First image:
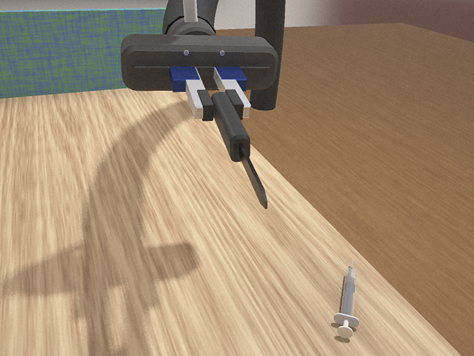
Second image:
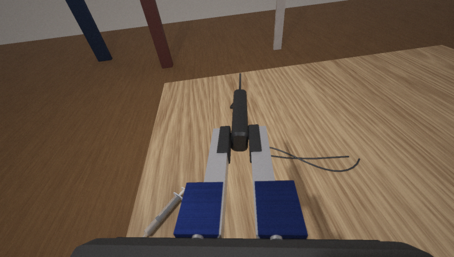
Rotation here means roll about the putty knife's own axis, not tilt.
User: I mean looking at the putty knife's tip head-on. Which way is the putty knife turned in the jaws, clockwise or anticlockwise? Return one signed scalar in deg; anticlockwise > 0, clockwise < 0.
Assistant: 6

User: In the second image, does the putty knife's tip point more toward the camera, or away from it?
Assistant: Away
